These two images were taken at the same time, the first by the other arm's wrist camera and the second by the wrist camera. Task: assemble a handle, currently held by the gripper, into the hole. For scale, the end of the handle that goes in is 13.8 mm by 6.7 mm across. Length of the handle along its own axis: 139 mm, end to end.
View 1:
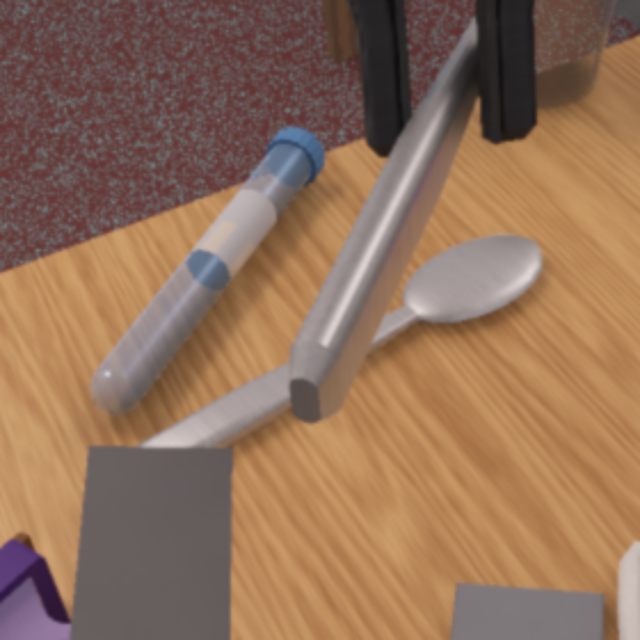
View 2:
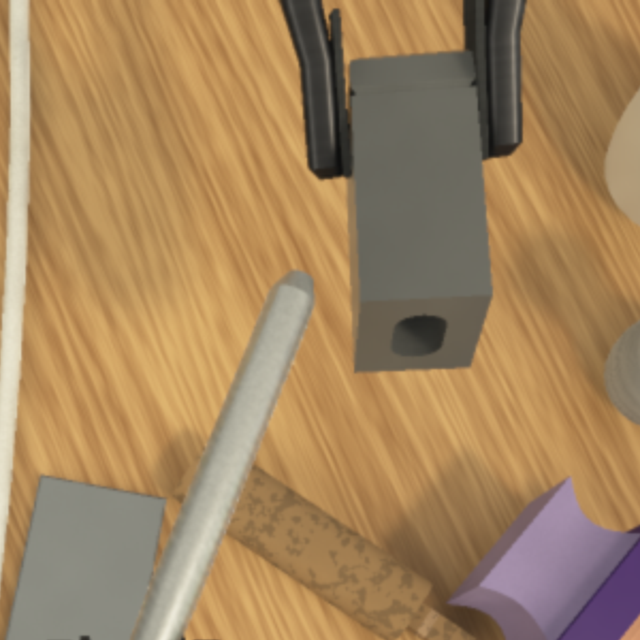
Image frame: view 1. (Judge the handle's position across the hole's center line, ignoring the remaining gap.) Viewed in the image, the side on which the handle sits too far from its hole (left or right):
Right
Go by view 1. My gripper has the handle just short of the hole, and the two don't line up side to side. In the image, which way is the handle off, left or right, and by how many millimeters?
Right, 19 mm
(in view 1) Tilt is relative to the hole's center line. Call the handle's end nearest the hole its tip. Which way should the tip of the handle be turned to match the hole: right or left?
Right
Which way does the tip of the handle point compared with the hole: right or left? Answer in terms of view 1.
Left
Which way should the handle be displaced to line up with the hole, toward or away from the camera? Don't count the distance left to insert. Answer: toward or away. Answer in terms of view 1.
away
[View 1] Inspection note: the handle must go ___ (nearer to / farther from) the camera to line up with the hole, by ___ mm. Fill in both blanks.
Farther from, 22 mm
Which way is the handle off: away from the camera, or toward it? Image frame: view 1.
toward
